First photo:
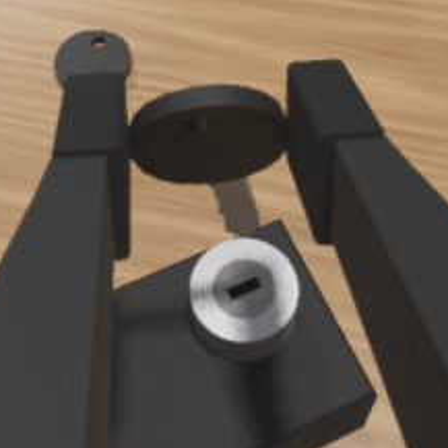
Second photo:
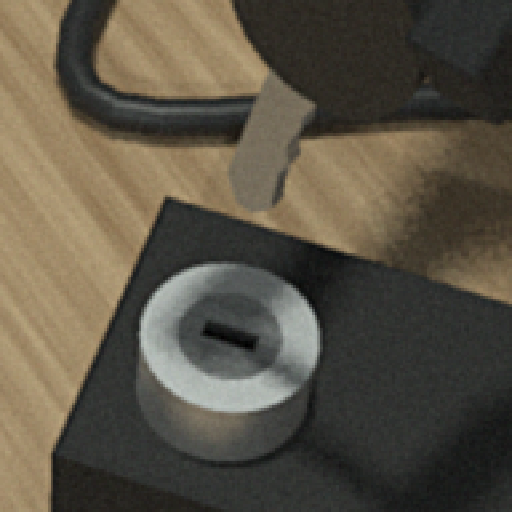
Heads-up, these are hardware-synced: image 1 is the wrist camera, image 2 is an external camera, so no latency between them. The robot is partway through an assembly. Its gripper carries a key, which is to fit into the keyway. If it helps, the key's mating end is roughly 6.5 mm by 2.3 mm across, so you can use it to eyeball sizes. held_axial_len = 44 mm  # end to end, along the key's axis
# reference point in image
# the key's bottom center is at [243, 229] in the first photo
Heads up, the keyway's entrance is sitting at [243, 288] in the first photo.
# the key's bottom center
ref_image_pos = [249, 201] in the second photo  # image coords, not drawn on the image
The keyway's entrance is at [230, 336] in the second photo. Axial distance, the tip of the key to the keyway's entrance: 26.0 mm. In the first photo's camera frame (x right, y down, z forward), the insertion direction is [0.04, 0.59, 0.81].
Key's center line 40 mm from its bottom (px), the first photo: [198, 112]
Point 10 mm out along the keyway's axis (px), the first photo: [243, 267]
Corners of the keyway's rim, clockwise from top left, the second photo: [206, 319], [260, 336], [253, 352], [199, 335]
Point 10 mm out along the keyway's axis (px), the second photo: [237, 287]
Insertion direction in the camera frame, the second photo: [-0.06, 0.51, 0.86]
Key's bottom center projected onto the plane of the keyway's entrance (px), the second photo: [229, 336]
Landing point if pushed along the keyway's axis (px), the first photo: [243, 287]
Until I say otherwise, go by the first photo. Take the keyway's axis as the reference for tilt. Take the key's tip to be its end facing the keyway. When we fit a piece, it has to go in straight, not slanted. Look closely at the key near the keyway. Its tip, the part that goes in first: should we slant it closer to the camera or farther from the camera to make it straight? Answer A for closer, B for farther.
A
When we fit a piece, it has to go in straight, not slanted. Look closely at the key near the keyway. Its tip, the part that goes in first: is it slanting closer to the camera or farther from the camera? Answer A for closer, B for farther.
B
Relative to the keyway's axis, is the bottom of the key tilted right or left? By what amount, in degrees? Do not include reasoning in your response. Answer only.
Right, 9°
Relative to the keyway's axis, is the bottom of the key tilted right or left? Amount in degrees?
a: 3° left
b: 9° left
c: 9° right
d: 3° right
c
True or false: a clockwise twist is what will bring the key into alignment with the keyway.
False
